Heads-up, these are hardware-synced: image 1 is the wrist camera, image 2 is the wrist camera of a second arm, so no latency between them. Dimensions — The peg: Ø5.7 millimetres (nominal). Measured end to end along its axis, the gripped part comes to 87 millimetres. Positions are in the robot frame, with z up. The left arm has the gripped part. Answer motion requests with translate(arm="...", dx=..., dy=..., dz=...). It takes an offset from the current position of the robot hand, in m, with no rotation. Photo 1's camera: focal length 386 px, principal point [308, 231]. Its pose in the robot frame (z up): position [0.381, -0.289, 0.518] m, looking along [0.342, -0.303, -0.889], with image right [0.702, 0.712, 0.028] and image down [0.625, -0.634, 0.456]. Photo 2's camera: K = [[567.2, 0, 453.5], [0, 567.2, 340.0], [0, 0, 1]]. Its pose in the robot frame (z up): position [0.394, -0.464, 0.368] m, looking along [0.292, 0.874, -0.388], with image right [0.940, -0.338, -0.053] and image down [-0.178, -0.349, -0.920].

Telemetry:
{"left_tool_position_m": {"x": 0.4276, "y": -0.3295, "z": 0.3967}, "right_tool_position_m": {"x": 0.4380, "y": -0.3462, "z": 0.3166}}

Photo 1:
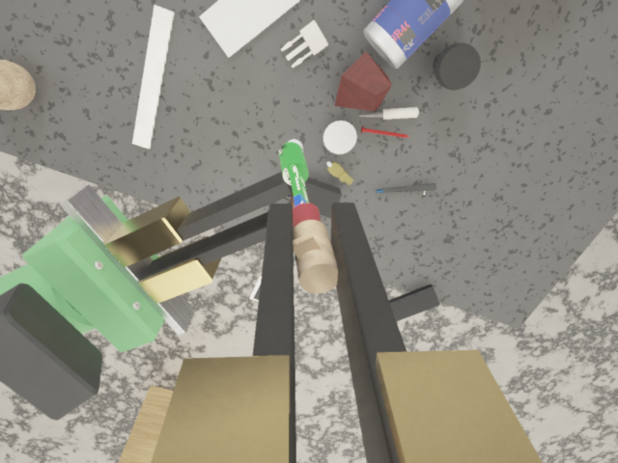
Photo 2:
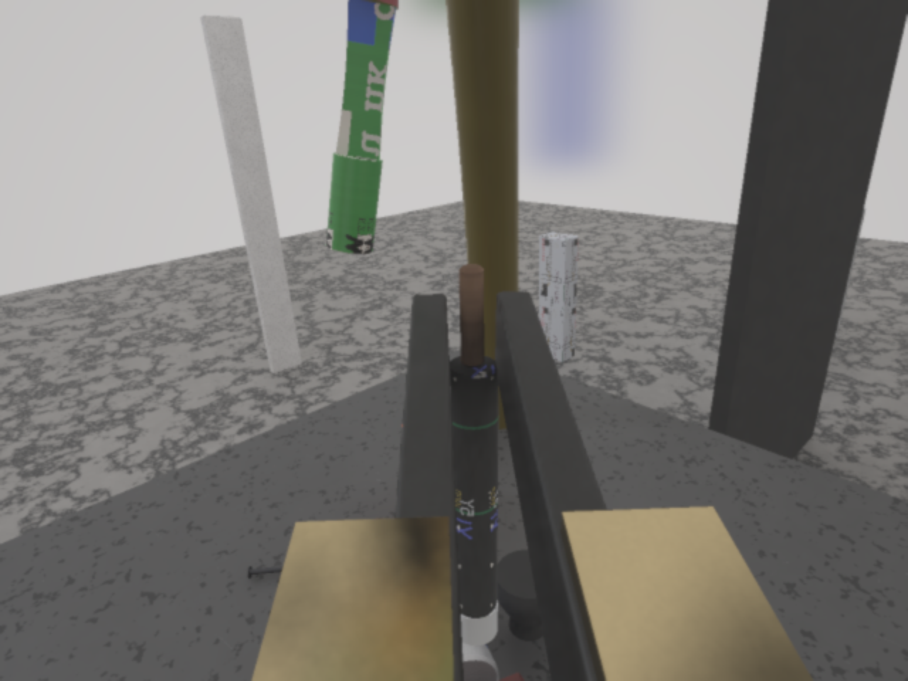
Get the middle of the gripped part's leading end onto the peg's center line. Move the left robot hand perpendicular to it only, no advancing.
translate(arm="left", dx=0.0237, dy=-0.0204, dz=-0.0009)
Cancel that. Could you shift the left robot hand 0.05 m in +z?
translate(arm="left", dx=0.0000, dy=0.0000, dz=0.0500)
